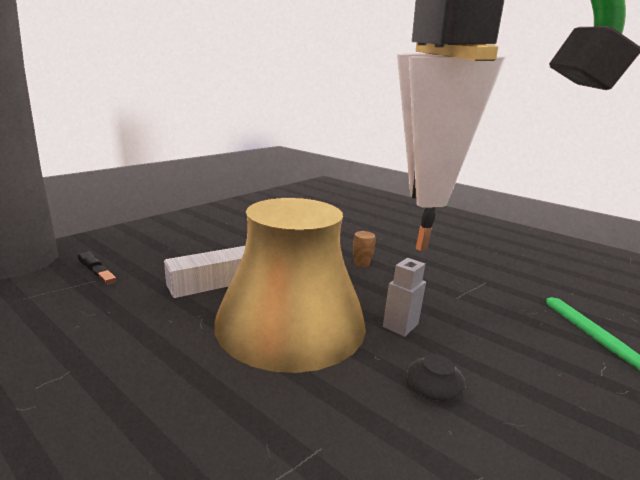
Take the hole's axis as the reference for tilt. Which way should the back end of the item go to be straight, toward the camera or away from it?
Toward the camera, by 5.5°.
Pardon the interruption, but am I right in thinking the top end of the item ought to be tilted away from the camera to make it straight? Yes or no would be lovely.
No
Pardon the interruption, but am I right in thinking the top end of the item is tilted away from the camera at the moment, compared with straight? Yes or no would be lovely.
Yes
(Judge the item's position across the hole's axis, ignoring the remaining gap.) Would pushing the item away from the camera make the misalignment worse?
Yes
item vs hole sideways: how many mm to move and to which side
5.3 mm, left
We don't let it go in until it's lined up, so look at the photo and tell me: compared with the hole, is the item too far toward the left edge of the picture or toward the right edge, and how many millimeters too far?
Toward the right edge, 5.3 mm
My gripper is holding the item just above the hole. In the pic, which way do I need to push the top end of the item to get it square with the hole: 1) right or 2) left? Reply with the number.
2
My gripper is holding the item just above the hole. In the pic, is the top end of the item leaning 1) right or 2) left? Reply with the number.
1
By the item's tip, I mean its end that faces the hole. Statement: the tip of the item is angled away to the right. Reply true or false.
false
